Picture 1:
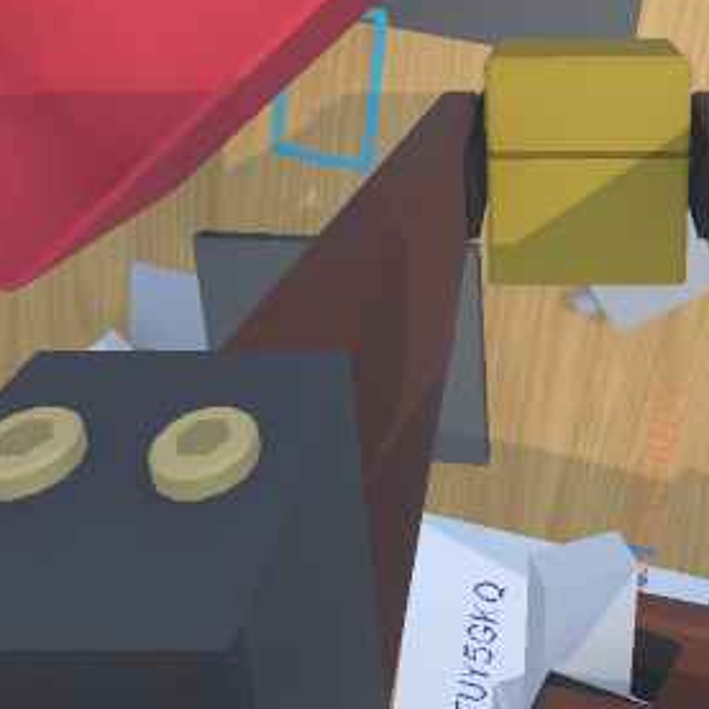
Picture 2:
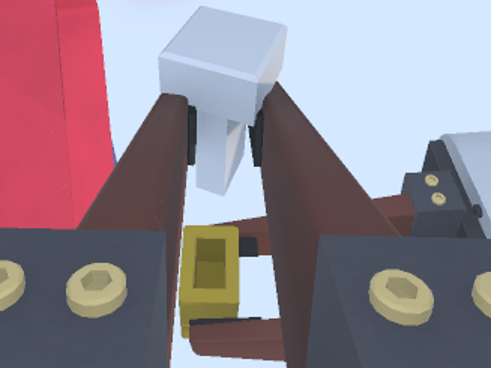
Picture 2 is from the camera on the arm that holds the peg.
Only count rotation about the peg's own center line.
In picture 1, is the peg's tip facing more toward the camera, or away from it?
toward

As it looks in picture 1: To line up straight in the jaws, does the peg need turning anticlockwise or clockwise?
clockwise
